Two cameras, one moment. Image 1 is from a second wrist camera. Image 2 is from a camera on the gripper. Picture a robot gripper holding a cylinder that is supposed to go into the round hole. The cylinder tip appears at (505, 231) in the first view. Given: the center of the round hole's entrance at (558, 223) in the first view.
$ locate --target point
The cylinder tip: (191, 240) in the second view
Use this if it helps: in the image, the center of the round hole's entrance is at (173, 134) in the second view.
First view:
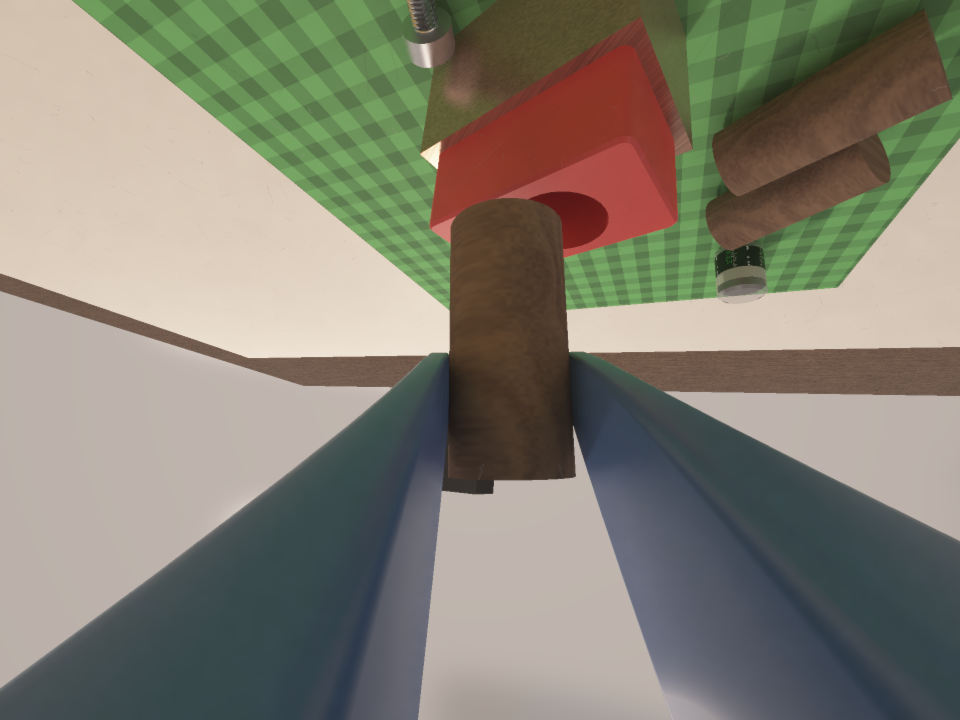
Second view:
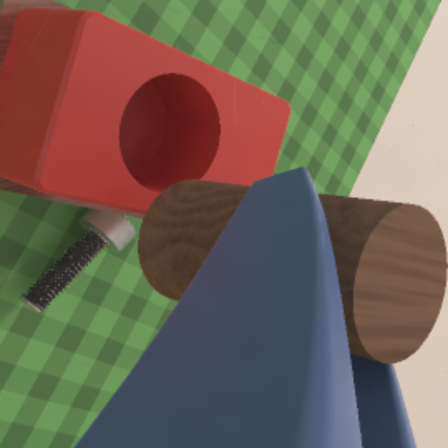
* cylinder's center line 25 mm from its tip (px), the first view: (507, 314)
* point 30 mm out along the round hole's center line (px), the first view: (554, 305)
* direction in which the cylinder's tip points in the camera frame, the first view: [-0.01, -0.98, 0.22]
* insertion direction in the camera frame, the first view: [0.09, -0.96, 0.27]
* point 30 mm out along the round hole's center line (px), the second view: (248, 151)
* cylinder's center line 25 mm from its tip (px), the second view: (257, 253)
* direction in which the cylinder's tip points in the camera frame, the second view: [-0.78, -0.10, 0.62]
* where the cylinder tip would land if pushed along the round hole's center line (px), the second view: (153, 226)
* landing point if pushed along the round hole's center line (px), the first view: (509, 182)
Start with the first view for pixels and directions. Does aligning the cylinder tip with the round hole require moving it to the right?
yes
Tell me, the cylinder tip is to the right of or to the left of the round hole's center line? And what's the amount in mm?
16.1 mm left
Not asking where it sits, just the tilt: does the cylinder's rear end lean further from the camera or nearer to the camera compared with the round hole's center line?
further
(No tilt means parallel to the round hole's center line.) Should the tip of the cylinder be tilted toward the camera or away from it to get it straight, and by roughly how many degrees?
Away from the camera, 3°
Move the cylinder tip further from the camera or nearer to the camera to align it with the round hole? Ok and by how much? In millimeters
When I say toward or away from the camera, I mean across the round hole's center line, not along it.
19.9 mm further
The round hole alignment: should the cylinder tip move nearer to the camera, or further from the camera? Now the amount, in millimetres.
19.9 mm further
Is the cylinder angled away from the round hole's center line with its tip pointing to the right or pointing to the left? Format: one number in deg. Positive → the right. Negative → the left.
-5
